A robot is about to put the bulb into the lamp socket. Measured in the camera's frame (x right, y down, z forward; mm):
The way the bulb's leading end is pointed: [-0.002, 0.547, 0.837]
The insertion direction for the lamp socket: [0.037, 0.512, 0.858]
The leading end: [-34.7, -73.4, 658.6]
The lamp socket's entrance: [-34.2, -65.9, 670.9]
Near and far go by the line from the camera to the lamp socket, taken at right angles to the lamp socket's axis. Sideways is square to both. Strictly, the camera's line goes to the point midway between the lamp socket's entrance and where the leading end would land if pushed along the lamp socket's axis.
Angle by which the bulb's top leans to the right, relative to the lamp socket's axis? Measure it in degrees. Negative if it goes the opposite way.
3
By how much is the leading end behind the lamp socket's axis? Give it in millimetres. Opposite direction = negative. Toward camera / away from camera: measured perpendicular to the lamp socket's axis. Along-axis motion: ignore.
0.1
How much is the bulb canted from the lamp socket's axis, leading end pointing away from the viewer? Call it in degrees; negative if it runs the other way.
-2
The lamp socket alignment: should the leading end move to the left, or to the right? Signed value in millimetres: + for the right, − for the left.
-0.1
